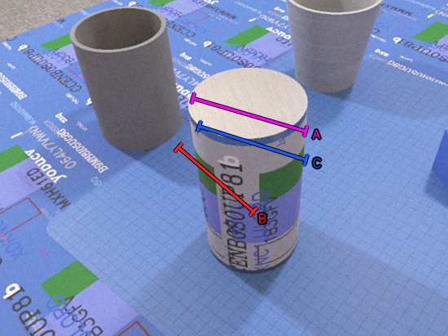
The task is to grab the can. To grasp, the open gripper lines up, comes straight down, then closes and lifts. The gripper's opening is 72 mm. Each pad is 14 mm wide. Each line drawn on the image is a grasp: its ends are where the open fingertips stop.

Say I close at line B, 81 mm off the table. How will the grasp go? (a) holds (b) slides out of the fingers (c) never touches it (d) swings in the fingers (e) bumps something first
b
